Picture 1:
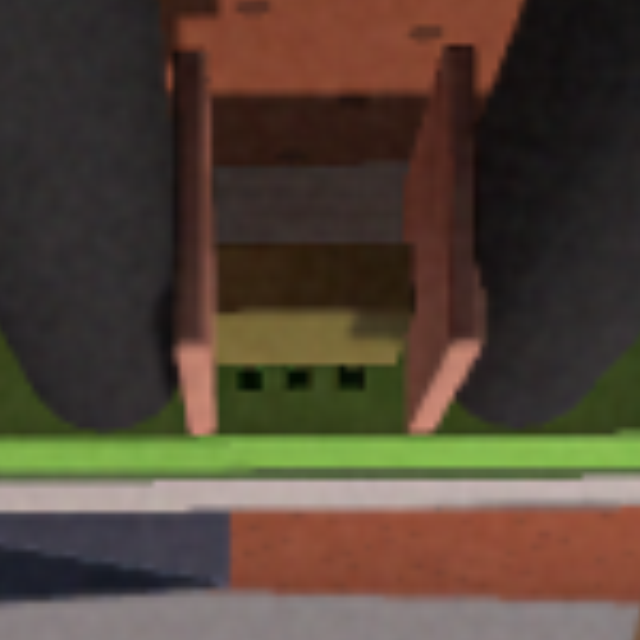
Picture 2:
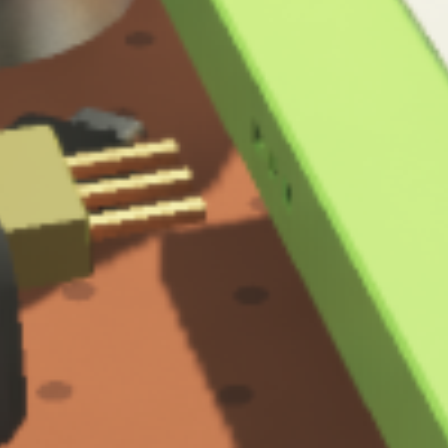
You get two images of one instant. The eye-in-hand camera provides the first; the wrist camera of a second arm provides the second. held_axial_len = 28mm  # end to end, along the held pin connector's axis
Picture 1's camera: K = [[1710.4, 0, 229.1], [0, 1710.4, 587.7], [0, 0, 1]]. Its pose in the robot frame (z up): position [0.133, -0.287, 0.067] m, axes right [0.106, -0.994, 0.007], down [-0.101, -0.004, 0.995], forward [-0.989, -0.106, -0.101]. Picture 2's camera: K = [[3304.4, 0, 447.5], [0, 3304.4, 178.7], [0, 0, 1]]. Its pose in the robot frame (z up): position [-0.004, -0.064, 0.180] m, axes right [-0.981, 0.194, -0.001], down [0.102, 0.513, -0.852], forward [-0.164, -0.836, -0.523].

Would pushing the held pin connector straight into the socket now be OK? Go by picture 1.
Yes. It's lined up and straight, so slide it straight in.
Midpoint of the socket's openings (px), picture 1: [299, 376]
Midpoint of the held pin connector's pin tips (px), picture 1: [300, 359]
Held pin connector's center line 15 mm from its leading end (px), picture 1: [307, 320]
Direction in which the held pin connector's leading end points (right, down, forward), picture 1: [0.00, 0.10, 1.00]
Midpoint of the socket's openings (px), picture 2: [271, 166]
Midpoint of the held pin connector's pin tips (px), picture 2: [189, 180]
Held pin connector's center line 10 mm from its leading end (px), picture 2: [77, 198]
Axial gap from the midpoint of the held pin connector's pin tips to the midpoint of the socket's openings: 7.5 mm
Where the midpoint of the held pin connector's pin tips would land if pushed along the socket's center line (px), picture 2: [272, 167]
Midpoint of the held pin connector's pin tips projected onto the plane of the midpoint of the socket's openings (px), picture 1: [298, 377]
